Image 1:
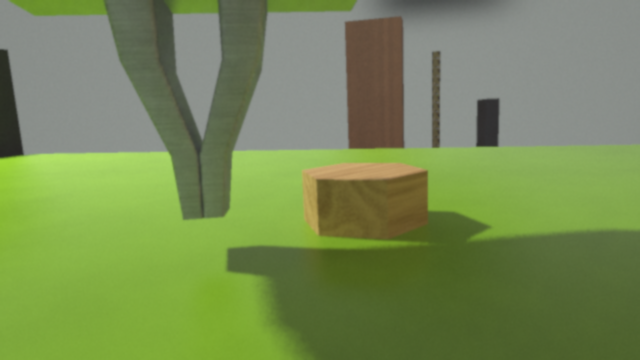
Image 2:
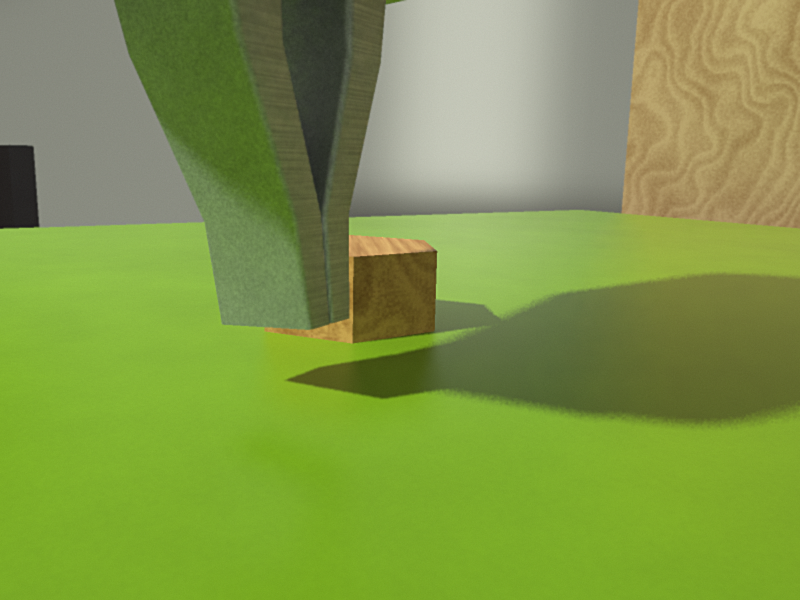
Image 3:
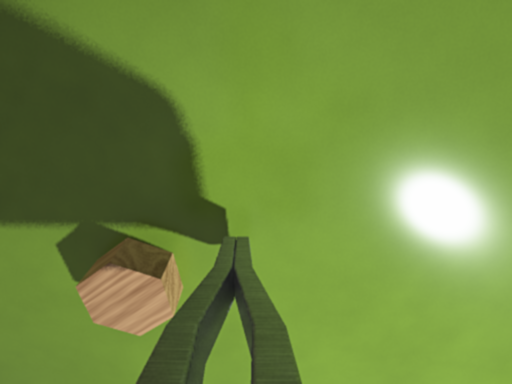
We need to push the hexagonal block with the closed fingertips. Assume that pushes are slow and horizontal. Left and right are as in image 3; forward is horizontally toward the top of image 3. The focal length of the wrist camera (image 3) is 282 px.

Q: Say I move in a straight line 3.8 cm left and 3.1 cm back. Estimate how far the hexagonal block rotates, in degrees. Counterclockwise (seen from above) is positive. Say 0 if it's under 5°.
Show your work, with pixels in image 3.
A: The push goes from (237, 253) to (164, 302).
In image 3, it goes mostly left.
The center of mass is at (134, 287). Projected to the push's height, it's at (131, 291).
The push's line passes below the center of mass.
Pushing left, below the center of mass, turns it clockwise.
Answer: -16
